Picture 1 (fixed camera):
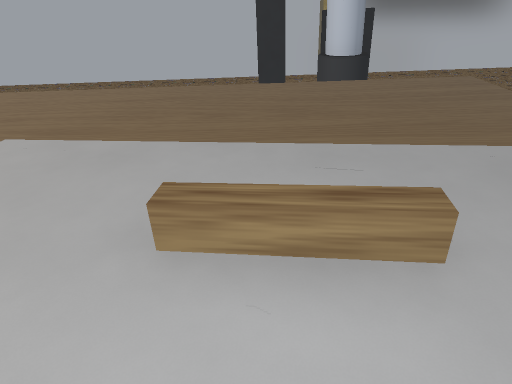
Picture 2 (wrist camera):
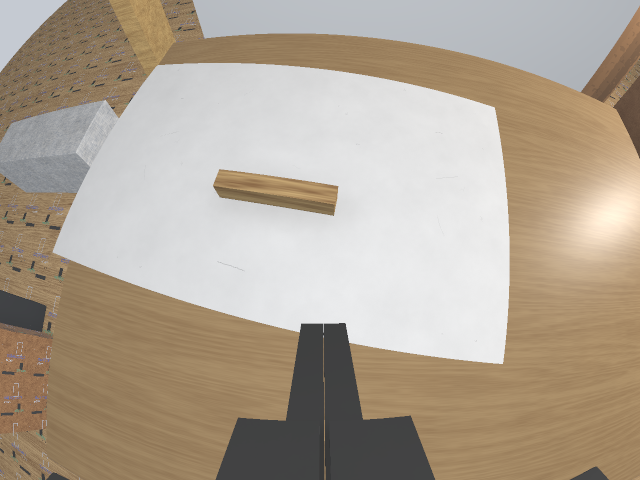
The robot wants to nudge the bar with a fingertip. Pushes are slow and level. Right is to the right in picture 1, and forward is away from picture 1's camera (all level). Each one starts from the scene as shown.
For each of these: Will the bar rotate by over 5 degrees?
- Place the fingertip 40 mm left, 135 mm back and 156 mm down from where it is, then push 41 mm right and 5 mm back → No
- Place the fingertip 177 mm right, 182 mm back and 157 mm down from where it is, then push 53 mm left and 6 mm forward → No
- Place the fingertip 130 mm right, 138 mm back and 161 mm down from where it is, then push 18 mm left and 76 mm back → Yes
